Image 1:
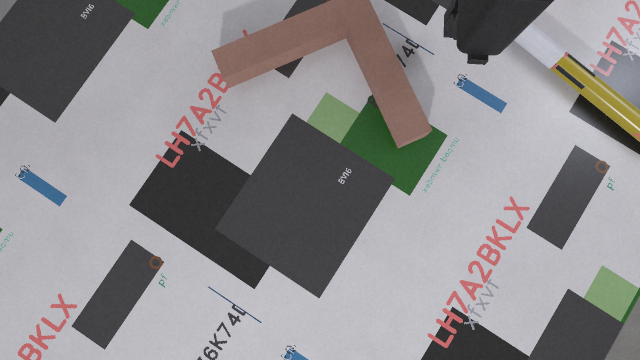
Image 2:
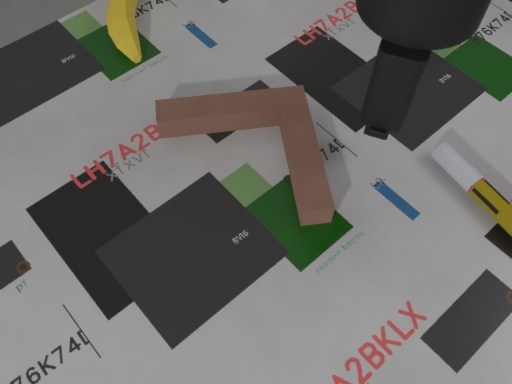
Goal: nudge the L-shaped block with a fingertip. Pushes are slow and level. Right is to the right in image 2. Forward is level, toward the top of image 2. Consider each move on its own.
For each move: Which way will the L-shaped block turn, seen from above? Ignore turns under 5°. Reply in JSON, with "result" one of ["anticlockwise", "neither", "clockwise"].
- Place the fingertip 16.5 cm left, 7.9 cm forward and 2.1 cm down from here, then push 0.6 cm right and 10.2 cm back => {"result": "anticlockwise"}
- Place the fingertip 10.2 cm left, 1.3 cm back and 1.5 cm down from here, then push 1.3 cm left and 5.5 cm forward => {"result": "clockwise"}
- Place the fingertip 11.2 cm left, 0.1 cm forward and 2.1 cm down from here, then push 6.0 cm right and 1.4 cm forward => {"result": "neither"}
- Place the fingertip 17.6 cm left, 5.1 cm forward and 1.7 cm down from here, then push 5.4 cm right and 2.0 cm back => {"result": "anticlockwise"}
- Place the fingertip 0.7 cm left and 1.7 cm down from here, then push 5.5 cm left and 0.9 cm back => {"result": "clockwise"}
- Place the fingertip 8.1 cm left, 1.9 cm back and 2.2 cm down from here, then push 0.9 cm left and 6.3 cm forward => {"result": "neither"}
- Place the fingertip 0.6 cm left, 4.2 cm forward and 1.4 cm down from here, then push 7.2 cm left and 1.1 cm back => {"result": "anticlockwise"}
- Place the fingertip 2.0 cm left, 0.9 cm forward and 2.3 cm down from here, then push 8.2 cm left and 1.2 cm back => {"result": "clockwise"}
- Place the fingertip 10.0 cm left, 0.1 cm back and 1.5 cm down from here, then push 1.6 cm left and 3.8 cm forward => {"result": "clockwise"}
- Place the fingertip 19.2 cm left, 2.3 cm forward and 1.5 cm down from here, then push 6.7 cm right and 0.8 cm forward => {"result": "clockwise"}
